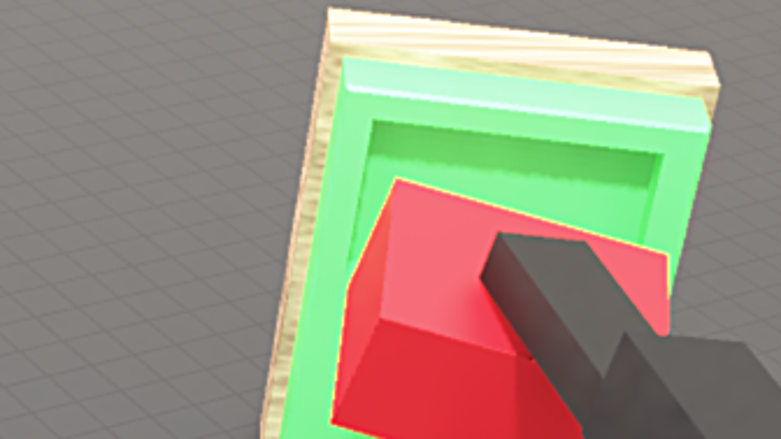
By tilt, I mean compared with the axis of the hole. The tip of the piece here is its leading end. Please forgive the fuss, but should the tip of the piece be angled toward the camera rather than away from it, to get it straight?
No
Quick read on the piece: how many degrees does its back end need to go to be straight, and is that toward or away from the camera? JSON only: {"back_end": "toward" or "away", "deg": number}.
{"back_end": "toward", "deg": 14.1}
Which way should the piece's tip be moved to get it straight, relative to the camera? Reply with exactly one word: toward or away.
away
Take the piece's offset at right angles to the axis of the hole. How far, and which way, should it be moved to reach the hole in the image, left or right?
1.2 mm right
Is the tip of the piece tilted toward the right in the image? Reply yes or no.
yes
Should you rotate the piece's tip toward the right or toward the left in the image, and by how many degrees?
Toward the left, 8.8°
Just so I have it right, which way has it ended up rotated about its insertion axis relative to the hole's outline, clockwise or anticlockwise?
Clockwise
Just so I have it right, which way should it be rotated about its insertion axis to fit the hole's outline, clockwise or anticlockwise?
Anticlockwise
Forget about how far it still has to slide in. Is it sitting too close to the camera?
Yes
